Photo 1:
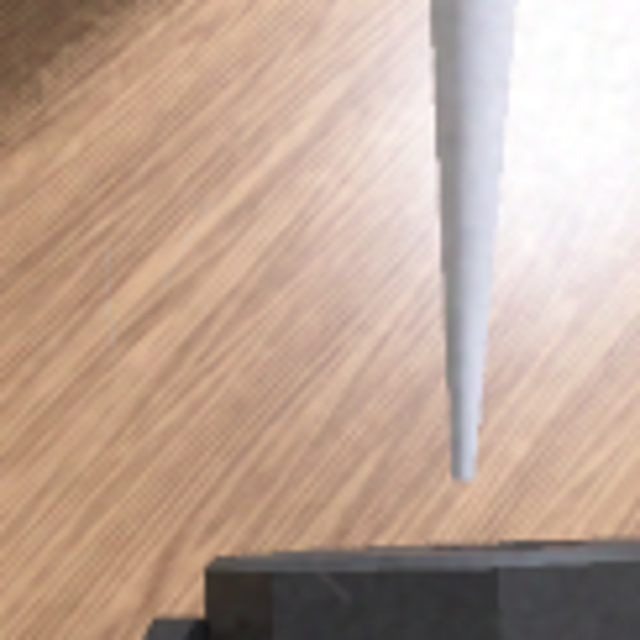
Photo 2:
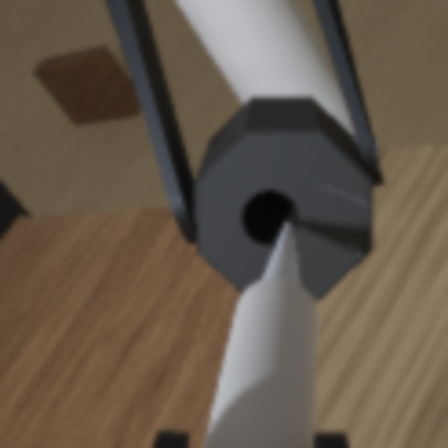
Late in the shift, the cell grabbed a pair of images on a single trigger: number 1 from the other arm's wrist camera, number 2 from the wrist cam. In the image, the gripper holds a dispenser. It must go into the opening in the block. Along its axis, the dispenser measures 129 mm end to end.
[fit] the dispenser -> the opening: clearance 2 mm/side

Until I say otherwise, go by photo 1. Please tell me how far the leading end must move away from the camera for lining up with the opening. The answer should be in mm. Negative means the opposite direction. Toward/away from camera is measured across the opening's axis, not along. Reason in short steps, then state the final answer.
Photo 1: leading end at [462, 479], opening at [509, 546]
Photo 2: leading end at [288, 227], opening at [270, 218]
Let g be the gap along the axis, d the offset away from photo 1's camera, and s the offset to the right in photo 1
s ≈ -3.9 mm
In photo 1 it looks 5.9 mm out along the axis: 1.0 g + 0.02 d = 5.9
In photo 2 it looks 2.0 mm out along the axis: 0.26 g + 0.91 d + 0.32 s = 2.0
Solving: g = 5.9 mm, d = 1.9 mm
Answer: -1.9
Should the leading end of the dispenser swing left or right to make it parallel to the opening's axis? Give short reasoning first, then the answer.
Leading end at [462, 479]
30 mm back along its center line: [470, 151]
If it were straight, that would be at [451, 150]
The difference has a component of 18.3 px right
At about 10.84 px/mm, that's 18.3 / 10.84 = 1.7 mm
Its back end leans asin(1.7 / 30) = 3° that way, so its leading end points left
Answer: right
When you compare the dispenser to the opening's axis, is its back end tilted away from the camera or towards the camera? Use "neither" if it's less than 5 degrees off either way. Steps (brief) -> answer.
If it were straight, the dispenser would be seen about 91° from end-on
It's seen about 92° from end-on
Its back end leans 92 - 91 = 1° away from the camera, so its leading end points towards the camera
Answer: neither
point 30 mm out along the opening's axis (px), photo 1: [496, 207]
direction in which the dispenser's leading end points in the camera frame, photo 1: [-0.02, 0.98, -0.18]
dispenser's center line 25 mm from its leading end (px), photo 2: [284, 261]
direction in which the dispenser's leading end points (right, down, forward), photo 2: [0.06, -0.22, 0.97]
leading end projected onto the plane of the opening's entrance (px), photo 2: [288, 220]
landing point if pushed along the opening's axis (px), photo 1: [464, 547]
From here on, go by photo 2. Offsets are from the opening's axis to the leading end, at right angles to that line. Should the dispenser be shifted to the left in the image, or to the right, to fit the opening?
It should be shifted to the left.
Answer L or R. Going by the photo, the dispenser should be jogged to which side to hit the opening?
L
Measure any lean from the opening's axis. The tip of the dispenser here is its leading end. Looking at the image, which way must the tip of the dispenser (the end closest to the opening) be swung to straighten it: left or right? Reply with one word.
left
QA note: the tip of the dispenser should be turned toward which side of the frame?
Left
